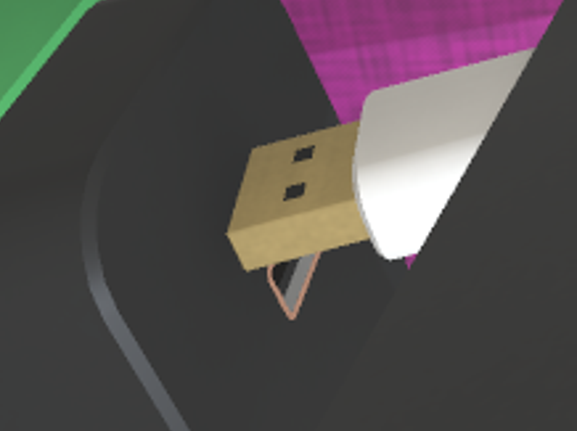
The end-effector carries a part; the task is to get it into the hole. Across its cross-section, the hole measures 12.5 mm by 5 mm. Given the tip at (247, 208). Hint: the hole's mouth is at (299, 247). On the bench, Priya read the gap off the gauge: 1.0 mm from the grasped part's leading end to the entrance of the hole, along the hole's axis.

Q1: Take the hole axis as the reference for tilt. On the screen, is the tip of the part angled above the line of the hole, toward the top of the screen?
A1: No
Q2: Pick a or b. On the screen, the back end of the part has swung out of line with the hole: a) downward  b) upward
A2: b
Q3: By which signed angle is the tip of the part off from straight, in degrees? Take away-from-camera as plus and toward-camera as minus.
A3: -8°
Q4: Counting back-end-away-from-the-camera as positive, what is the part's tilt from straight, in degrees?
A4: 8 degrees
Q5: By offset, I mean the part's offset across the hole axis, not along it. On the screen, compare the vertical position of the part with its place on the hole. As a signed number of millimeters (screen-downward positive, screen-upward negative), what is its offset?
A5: -5 mm
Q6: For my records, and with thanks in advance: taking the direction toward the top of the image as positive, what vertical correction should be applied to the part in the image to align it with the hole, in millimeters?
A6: -5 mm
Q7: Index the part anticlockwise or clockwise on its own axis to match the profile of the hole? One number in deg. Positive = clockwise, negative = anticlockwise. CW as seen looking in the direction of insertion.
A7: 1
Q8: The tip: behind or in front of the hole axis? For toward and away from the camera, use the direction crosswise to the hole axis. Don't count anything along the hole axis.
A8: in front
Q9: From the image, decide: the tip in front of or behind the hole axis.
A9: in front
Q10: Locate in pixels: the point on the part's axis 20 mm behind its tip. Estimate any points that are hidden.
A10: (461, 151)
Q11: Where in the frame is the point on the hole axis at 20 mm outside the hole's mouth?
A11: (492, 204)
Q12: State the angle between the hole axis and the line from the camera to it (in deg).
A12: 63°
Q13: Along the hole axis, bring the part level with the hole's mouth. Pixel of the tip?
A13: (237, 210)
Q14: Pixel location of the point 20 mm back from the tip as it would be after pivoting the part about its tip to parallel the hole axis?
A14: (454, 160)
